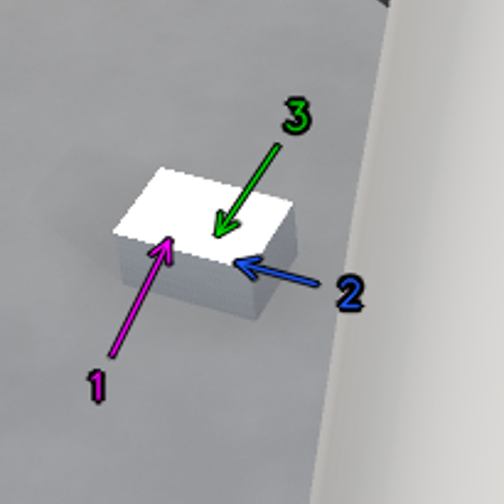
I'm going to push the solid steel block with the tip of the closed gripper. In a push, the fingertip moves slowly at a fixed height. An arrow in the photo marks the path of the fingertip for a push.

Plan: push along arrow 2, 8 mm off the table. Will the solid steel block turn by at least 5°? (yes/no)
no
